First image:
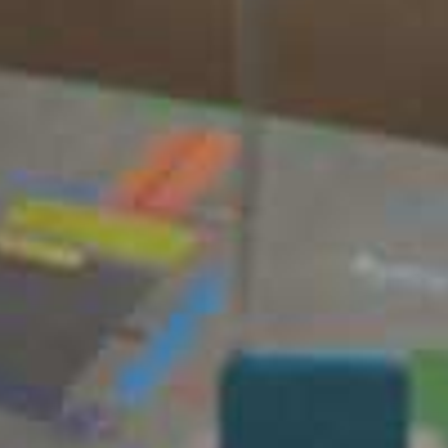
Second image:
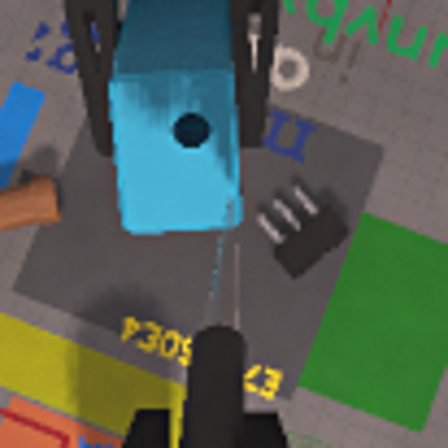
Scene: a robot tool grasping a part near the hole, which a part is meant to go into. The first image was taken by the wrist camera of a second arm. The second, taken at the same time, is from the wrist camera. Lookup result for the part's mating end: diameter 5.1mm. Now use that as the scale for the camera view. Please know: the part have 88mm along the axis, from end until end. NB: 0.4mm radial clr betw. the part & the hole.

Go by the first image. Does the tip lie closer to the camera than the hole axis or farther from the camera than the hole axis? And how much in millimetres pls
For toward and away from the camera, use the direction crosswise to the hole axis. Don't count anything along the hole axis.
Farther, 10.2 mm
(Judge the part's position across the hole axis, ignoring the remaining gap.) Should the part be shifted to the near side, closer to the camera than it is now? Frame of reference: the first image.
Yes
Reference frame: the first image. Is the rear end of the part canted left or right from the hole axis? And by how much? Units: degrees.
Right, 3°
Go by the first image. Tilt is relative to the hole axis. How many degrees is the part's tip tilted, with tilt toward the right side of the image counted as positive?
-3°
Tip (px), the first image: (240, 310)
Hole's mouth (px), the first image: (288, 356)
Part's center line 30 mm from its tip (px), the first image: (254, 51)
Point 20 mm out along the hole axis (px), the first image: (289, 169)
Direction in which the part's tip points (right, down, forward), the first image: [-0.05, 1.00, -0.07]
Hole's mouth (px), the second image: (191, 130)
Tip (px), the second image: (231, 200)
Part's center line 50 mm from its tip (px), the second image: (215, 391)
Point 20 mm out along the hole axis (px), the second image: (188, 186)
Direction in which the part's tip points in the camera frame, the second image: [0.07, -0.49, 0.87]
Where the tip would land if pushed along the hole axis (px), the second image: (231, 186)
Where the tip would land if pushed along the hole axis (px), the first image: (241, 351)
